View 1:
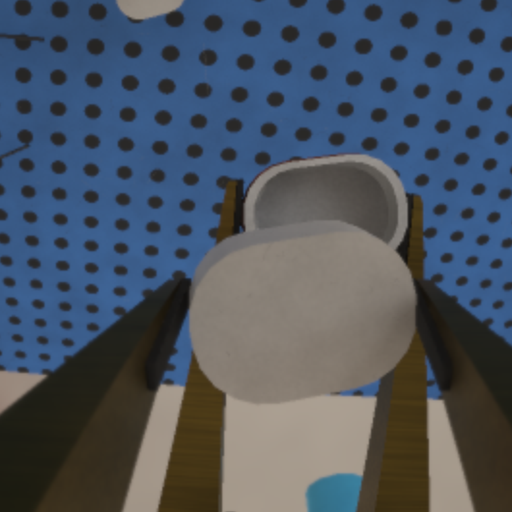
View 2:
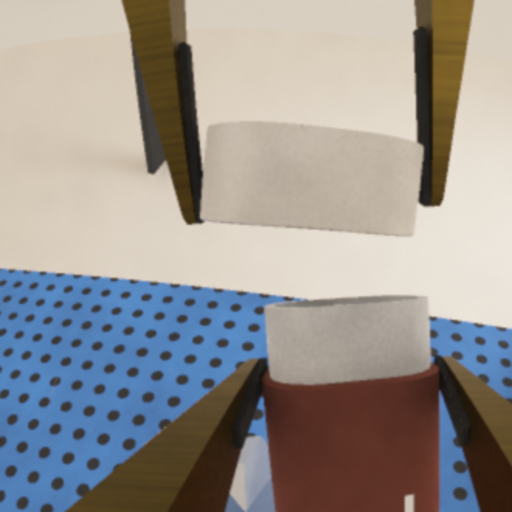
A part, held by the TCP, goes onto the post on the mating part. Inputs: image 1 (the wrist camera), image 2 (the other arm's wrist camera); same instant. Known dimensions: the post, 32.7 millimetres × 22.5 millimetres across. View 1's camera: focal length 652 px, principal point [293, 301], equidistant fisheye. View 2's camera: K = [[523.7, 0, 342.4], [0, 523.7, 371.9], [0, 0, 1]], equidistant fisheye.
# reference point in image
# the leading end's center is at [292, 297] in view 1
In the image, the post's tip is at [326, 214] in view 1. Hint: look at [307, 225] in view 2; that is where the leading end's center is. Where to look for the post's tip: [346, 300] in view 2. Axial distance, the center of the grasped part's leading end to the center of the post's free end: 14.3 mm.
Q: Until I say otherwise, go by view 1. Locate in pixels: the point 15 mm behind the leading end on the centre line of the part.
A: [306, 319]
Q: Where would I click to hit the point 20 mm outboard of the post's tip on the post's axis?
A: [333, 213]
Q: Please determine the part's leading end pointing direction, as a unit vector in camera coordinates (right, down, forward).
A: [-0.15, -0.24, 0.96]
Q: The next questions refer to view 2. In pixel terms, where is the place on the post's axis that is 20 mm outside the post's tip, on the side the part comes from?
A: [340, 201]
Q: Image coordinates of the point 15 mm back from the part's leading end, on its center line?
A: [315, 138]
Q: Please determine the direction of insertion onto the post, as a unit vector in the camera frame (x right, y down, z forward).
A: [0.06, 0.98, 0.20]
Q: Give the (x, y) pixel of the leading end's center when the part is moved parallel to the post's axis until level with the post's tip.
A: [312, 308]
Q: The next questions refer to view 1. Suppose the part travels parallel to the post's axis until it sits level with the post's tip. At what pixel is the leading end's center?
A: [291, 288]
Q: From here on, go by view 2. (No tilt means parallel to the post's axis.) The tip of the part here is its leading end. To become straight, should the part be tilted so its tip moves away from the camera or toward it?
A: It should be tilted so its tip moves toward the camera.
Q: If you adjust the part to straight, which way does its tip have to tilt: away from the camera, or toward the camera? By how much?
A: Toward the camera, 6.8 degrees
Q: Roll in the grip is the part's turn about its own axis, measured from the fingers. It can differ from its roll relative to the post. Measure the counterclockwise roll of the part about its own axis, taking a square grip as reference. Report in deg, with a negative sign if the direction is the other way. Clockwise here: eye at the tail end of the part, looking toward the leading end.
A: 8.0
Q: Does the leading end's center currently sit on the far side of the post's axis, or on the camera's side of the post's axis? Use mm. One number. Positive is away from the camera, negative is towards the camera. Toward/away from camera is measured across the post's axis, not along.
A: -15.1
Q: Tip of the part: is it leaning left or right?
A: Left.
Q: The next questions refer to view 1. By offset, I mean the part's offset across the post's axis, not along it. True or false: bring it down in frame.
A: False
